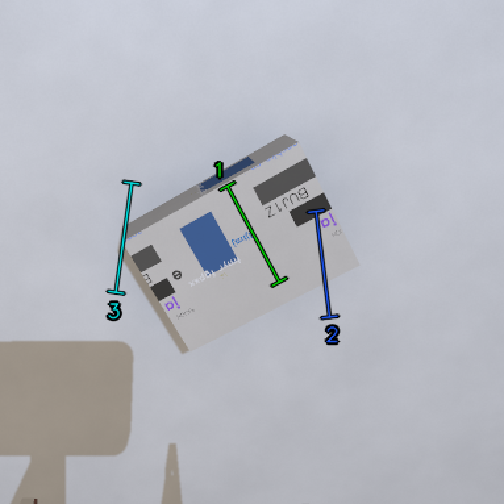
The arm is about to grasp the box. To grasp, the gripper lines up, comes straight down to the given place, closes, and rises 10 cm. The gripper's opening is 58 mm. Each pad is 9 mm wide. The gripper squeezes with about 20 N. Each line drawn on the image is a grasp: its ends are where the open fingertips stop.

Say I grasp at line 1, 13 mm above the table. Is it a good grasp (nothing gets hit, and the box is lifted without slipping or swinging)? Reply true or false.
false
